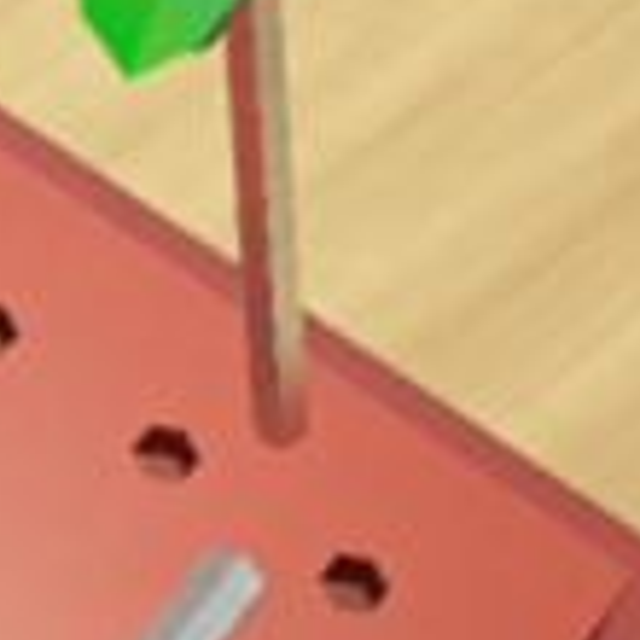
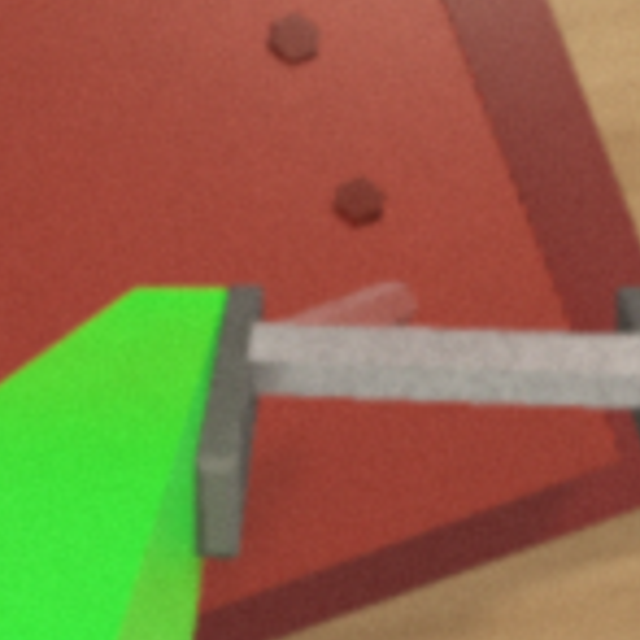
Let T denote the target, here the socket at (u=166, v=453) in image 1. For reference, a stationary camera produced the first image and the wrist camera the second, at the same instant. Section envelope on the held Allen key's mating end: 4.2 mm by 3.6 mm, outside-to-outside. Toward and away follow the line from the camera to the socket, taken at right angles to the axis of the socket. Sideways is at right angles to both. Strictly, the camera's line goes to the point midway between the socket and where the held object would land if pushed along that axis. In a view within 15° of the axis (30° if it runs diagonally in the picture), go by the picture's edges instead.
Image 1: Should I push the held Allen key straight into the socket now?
Not yet. Tilt the held Allen key's tail end 14° to the right and 4° nearer to the camera, pivoting on its tip. Turn it 22° anticlockwise, as seen from its tail end. Shift the held Allen key 7 mm to the left and 1 mm further from the camera. Then guide it straight in.
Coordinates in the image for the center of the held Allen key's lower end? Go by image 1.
(280, 427)
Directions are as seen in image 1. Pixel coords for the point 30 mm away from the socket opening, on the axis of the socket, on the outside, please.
(236, 237)
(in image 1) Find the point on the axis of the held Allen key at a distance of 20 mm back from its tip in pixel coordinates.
(267, 242)
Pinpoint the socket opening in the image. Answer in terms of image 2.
(358, 203)
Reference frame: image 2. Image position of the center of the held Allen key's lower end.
(393, 306)
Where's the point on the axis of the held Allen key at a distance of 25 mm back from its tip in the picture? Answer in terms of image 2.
(357, 325)
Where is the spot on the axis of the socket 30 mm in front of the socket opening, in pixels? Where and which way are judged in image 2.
(346, 299)
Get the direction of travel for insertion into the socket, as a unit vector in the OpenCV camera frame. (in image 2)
[0.03, -0.11, 0.99]
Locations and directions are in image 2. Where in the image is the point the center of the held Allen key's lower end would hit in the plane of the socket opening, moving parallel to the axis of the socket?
(394, 270)
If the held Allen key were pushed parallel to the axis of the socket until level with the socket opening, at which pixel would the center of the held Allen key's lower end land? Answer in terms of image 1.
(253, 502)
